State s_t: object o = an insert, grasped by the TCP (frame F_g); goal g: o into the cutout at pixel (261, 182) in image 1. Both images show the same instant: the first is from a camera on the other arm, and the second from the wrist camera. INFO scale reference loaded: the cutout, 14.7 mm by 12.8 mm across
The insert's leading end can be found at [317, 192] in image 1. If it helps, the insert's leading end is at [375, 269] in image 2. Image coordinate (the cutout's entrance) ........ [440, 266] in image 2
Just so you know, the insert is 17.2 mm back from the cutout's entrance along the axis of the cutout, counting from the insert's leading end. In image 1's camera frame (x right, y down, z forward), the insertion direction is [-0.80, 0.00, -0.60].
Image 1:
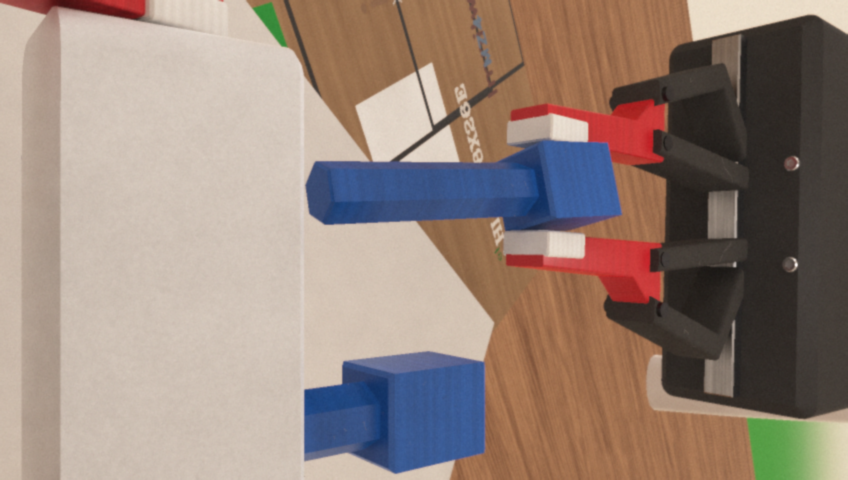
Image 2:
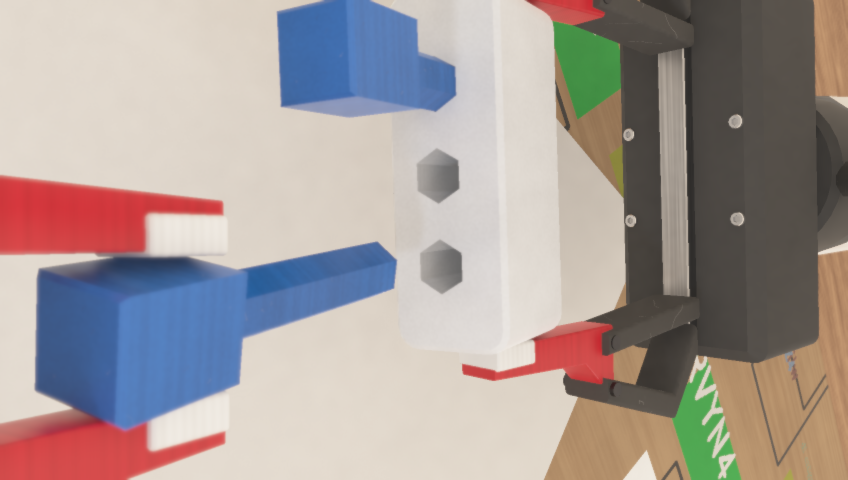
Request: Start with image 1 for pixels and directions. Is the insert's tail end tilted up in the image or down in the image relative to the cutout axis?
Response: Up

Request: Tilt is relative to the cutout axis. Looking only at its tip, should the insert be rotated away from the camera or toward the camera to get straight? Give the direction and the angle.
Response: Toward the camera, 3°

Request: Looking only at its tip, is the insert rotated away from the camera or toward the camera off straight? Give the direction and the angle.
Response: Away from the camera, 3°

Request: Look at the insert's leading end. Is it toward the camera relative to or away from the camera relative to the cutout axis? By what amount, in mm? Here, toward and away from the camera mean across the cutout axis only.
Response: Away, 8.9 mm

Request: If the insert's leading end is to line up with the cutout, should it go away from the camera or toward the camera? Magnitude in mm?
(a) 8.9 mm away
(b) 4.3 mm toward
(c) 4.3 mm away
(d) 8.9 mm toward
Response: d

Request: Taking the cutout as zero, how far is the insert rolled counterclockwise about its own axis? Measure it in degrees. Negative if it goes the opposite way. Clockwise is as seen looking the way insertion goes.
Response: -11

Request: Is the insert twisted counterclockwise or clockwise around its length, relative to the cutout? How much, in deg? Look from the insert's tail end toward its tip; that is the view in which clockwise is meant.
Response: Clockwise, 11°

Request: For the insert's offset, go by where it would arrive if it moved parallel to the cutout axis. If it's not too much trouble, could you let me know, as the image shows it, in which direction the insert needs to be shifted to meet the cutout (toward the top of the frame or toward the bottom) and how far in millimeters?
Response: Toward the top of the frame, 1.6 mm

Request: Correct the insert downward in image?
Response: No

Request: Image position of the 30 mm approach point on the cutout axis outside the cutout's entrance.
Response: [389, 189]

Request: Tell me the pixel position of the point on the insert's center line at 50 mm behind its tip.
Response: [495, 189]

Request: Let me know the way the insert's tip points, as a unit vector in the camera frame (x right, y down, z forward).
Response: [-0.83, 0.05, -0.56]

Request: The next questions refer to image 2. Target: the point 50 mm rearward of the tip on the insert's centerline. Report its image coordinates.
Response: [237, 305]

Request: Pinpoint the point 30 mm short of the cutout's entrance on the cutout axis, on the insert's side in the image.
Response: [375, 277]

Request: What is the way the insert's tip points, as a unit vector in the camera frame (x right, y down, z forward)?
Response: [0.47, -0.10, 0.88]

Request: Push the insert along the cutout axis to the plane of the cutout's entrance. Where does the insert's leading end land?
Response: [411, 263]

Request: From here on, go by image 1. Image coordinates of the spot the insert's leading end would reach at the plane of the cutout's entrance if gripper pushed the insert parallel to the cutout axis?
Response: [242, 189]

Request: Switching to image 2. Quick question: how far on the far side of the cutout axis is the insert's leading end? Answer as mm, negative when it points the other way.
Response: 8.8

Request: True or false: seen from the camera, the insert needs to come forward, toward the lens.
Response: True
